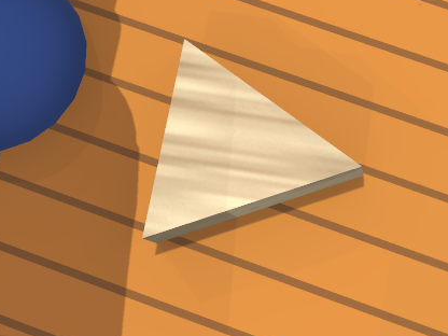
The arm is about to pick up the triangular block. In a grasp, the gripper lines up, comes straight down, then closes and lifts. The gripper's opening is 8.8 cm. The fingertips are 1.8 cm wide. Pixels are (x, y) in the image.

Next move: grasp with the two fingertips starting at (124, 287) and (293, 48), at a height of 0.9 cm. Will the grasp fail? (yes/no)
no
